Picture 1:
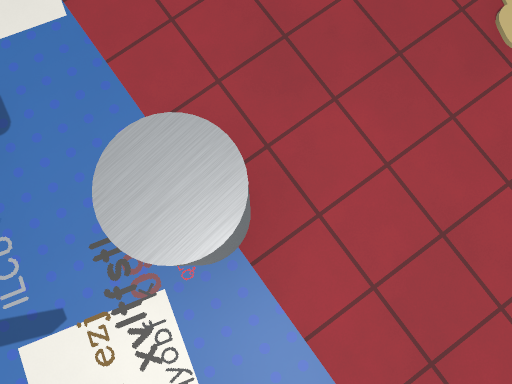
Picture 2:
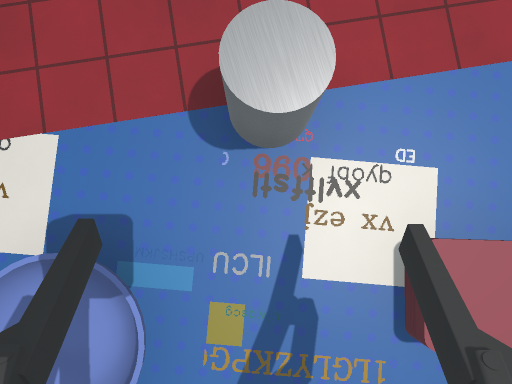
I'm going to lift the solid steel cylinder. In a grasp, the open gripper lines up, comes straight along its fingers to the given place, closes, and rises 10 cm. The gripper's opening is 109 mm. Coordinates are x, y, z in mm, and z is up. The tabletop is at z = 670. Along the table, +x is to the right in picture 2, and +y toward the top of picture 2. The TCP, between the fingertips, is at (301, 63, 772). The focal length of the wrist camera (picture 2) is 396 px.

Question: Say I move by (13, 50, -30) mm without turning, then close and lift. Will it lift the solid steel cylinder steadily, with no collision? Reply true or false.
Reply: false

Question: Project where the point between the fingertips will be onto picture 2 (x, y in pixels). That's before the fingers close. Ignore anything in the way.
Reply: (281, 121)

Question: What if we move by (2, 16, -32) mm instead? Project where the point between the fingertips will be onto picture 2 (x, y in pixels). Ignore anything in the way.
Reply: (256, 197)

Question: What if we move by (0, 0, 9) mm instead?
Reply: (251, 235)

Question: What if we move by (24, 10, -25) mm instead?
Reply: (308, 209)

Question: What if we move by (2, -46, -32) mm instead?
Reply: (256, 342)

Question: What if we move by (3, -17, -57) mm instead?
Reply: (257, 266)

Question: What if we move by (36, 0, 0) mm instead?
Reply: (352, 234)

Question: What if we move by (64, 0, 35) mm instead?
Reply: (487, 237)

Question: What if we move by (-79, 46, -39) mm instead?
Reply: (81, 133)
